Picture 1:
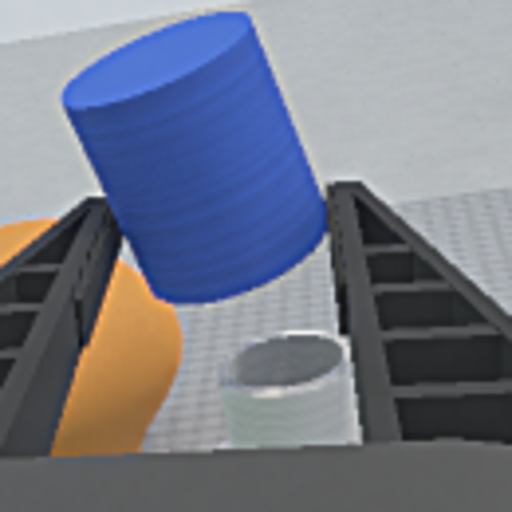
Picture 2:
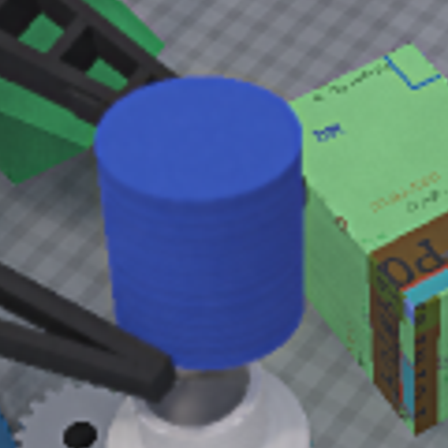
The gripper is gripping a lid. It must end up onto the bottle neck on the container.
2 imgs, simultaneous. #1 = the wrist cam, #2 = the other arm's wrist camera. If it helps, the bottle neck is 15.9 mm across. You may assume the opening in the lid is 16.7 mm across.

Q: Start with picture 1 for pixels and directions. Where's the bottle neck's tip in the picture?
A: (285, 360)
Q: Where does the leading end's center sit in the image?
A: (239, 252)
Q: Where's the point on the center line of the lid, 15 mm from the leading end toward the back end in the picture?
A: (187, 133)
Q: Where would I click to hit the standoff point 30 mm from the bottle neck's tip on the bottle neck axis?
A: (238, 104)
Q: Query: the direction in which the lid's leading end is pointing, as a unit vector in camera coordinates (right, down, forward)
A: [0.38, 0.84, 0.38]
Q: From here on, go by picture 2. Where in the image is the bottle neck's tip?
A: (195, 381)
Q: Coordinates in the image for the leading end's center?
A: (210, 306)
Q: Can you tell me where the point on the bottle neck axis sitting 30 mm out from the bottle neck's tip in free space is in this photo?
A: (163, 223)
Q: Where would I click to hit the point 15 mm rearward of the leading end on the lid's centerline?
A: (203, 202)
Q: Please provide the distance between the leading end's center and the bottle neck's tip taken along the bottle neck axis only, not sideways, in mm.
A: 13
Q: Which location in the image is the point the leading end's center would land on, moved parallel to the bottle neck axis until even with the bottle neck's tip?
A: (221, 369)
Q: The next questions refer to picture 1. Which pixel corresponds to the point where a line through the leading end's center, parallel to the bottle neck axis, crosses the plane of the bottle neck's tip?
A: (259, 357)
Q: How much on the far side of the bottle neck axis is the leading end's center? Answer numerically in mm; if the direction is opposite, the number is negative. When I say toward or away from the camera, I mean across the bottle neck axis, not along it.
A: 2
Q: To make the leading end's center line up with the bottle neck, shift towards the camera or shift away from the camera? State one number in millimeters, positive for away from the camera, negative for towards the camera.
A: -2
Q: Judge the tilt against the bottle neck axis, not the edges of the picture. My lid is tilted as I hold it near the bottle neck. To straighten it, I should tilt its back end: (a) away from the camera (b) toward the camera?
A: a
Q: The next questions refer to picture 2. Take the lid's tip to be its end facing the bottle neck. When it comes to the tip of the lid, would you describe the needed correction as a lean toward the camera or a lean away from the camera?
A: Away
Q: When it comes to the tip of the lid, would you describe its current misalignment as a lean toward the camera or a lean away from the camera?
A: Toward
